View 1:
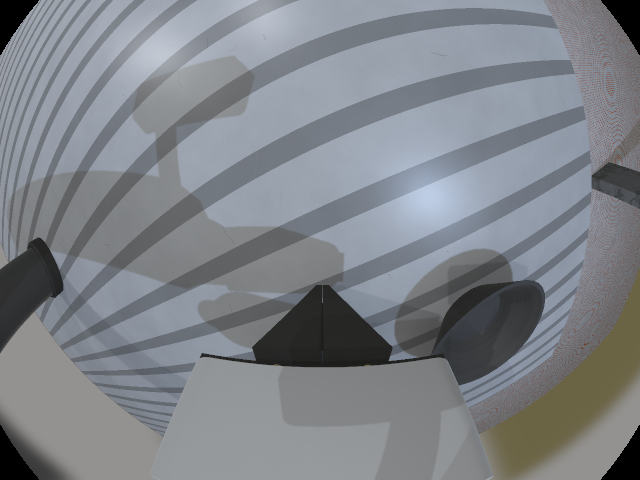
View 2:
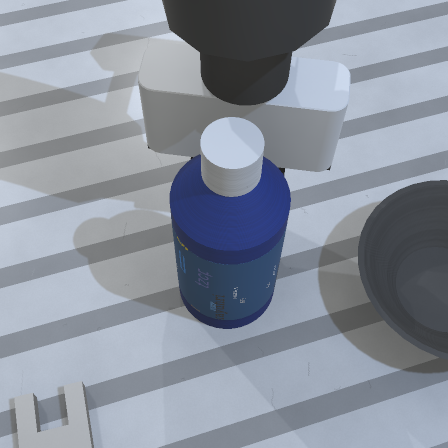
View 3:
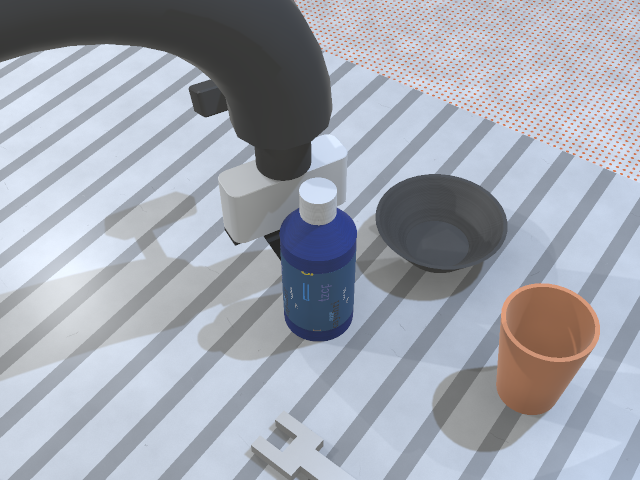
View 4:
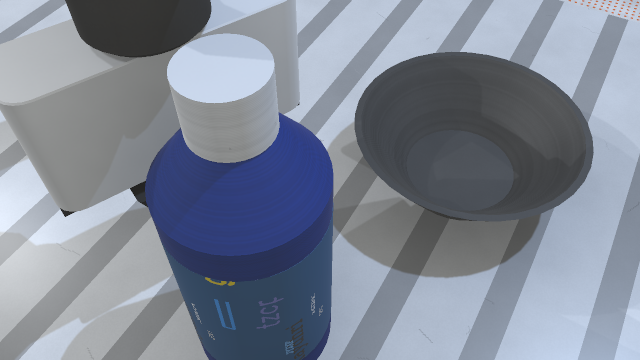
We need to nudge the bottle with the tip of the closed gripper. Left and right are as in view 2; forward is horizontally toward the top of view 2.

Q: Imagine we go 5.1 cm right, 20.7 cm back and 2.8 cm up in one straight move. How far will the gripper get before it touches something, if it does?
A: About 0.6 cm
